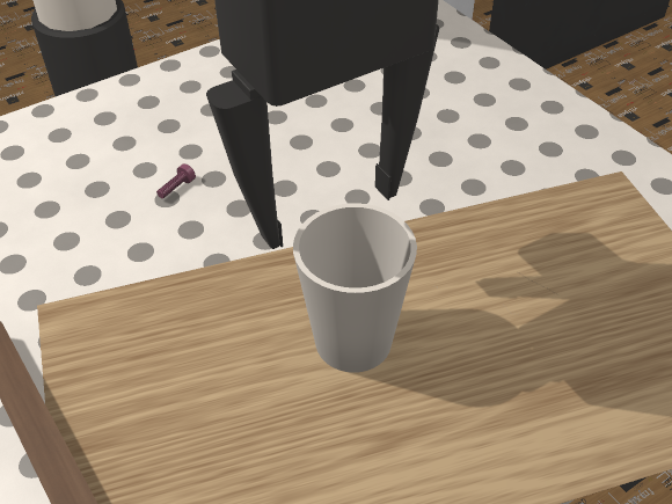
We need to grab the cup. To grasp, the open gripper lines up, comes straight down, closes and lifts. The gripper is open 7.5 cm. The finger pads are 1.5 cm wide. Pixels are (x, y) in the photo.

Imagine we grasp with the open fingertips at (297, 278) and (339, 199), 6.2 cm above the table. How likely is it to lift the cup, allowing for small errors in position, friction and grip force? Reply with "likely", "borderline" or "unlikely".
unlikely
